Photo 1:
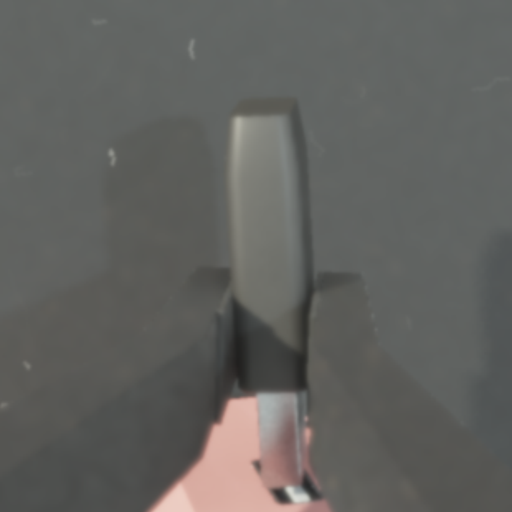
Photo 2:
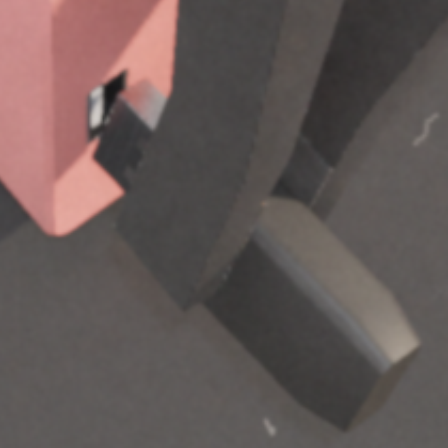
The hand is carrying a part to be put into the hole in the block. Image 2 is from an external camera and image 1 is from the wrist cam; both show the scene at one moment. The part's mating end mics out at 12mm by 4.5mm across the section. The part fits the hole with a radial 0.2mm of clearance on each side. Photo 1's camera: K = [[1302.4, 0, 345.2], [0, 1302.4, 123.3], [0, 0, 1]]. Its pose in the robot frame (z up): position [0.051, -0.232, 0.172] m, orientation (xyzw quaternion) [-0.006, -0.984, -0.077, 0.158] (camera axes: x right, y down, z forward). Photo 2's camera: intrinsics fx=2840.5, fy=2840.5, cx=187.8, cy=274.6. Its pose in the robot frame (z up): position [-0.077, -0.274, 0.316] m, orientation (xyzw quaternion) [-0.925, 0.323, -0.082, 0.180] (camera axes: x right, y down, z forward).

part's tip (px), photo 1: (285, 466)
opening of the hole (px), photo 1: (286, 479)
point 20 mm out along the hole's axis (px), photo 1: (287, 315)
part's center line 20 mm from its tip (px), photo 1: (275, 301)
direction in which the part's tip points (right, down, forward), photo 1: [0.05, 0.99, 0.16]
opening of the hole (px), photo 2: (107, 106)
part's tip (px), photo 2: (117, 117)
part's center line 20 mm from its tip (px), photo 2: (239, 242)
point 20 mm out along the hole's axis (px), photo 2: (221, 237)
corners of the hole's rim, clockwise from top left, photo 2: (89, 93), (125, 69), (123, 118), (89, 142)
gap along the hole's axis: 1.7 mm
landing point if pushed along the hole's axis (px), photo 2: (107, 106)
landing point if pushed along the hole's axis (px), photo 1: (285, 479)

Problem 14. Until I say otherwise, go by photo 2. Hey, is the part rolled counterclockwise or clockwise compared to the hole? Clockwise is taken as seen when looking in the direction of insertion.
clockwise

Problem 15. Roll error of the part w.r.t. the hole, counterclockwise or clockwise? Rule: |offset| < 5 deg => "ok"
clockwise

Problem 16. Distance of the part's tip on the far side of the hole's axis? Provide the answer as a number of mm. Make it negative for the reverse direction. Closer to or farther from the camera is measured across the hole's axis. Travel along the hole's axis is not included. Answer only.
0.1

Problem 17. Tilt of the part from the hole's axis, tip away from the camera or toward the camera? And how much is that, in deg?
2 deg toward

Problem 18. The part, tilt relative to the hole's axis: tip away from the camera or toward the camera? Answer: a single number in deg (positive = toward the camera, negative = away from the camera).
2

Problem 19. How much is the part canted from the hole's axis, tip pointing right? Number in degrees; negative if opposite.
-3

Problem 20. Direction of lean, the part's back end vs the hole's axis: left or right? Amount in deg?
3 deg right
